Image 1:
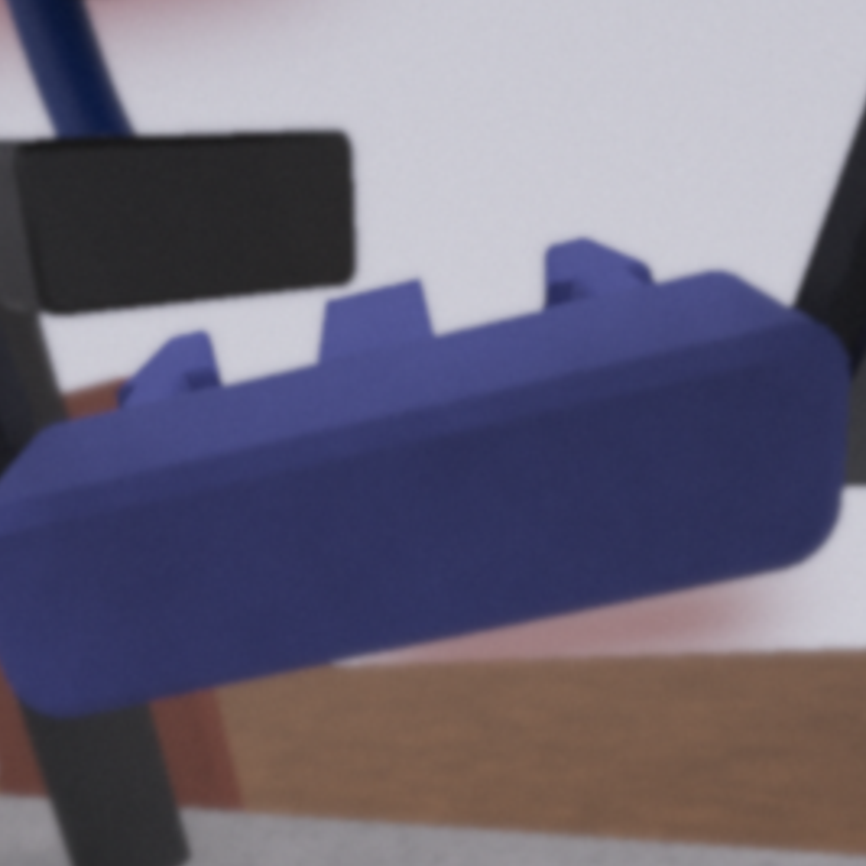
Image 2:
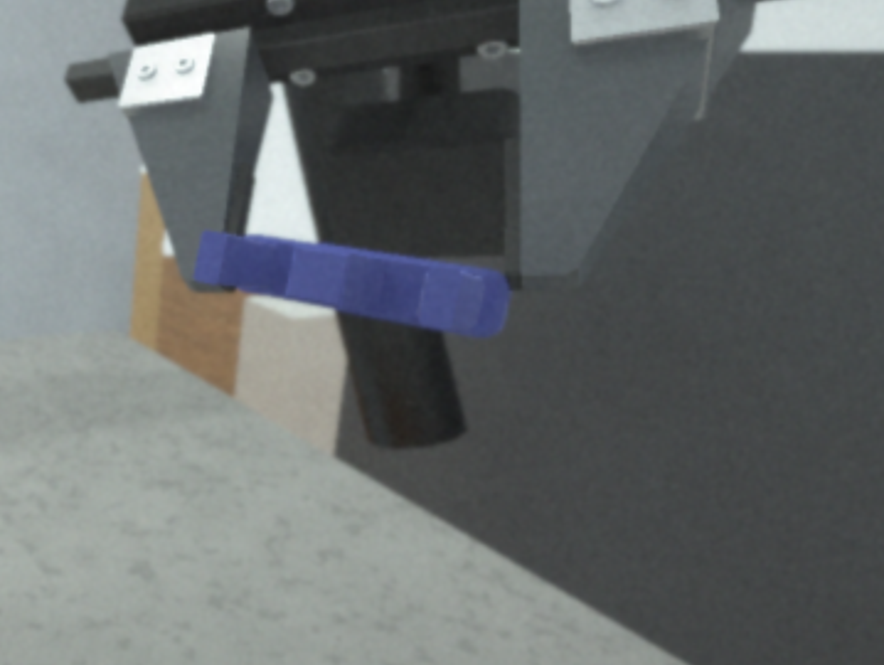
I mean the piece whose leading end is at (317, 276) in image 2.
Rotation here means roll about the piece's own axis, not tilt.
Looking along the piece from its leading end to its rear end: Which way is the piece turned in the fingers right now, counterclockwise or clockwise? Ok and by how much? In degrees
clockwise, 12 degrees
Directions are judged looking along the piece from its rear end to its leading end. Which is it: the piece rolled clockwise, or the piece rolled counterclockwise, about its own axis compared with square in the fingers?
counterclockwise
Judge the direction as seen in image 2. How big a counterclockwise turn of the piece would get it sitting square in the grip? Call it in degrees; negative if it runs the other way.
12
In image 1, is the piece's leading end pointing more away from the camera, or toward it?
away
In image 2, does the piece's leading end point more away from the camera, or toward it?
toward
